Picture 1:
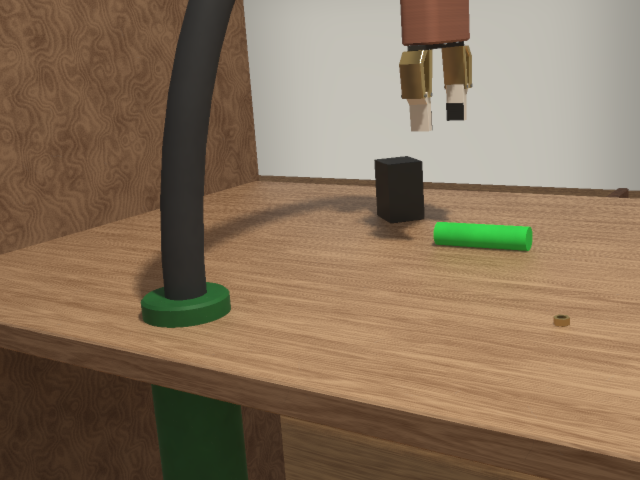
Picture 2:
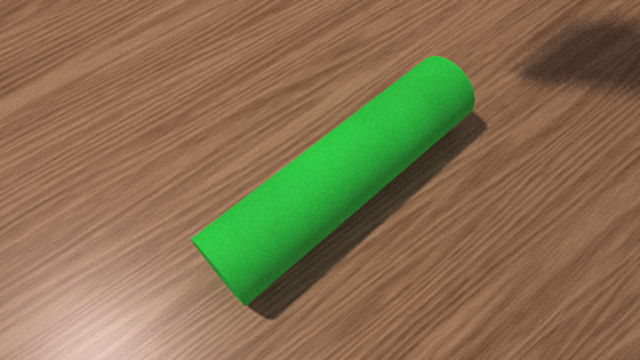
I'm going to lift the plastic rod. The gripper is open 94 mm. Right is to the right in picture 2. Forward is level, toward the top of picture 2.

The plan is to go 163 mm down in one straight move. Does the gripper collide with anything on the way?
Yes.
